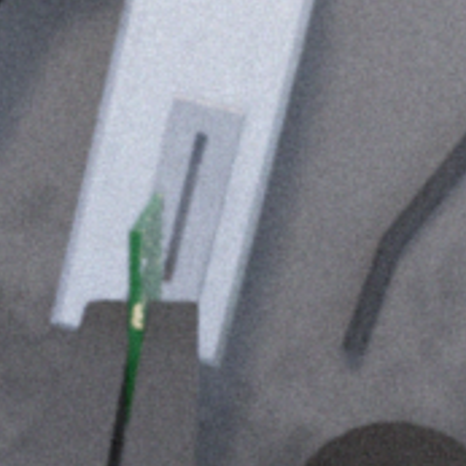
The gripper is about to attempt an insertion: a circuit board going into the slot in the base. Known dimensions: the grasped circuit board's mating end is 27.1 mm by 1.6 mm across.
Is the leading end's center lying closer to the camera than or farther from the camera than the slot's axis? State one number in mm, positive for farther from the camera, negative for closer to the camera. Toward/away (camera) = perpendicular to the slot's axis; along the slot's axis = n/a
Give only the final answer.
3.2
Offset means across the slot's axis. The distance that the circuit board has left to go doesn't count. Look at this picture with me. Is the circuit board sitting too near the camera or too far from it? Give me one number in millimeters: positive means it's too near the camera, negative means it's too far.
-3.2 mm
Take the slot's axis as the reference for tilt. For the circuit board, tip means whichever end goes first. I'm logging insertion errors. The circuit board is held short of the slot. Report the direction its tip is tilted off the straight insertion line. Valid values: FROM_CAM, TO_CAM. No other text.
FROM_CAM
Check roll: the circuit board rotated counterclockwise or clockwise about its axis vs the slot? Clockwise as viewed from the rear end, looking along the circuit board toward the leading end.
counterclockwise
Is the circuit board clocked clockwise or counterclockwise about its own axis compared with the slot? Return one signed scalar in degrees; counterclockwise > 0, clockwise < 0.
13
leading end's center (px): (157, 283)
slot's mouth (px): (183, 208)
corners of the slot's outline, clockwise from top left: (196, 131), (208, 134), (171, 284), (159, 281)
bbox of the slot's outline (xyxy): [159, 131, 208, 284]
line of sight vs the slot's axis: 15°
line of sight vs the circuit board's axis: 11°
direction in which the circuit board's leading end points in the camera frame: [0.00, -0.02, 1.00]
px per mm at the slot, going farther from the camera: 5.6
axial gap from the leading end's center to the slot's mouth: 32.8 mm
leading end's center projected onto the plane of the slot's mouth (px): (178, 226)
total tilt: 7°
